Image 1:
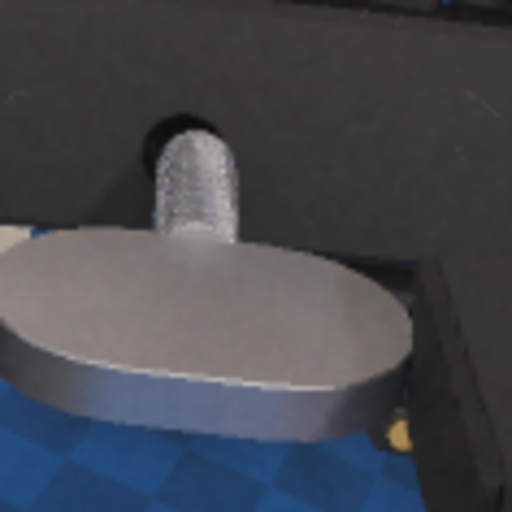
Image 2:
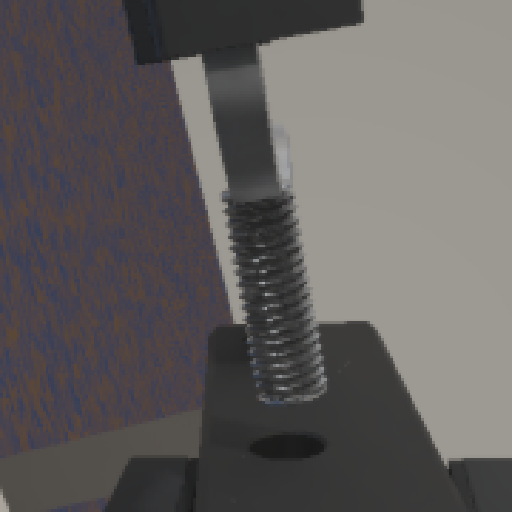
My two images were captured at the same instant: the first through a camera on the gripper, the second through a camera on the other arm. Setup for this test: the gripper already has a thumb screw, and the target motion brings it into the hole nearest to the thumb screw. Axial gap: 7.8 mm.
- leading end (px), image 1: (196, 165)
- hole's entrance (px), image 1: (183, 156)
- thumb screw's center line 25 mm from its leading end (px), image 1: (196, 249)
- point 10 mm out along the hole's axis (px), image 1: (185, 175)
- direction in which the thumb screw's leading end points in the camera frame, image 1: [0.02, -0.41, 0.91]
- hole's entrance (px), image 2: (287, 444)
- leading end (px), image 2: (293, 394)
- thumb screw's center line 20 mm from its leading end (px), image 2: (267, 251)
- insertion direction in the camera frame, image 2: [0.01, 0.94, 0.34]
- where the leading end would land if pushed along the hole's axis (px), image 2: (294, 447)
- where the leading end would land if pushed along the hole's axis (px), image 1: (194, 151)

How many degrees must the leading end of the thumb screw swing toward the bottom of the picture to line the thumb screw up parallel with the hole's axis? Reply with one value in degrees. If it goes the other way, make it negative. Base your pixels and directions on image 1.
+9

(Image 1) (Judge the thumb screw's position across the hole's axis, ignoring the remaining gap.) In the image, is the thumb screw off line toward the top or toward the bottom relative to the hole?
Toward the top

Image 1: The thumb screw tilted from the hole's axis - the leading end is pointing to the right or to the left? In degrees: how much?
2 degrees right

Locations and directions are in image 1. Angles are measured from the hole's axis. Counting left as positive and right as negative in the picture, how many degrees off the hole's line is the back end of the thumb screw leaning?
2°
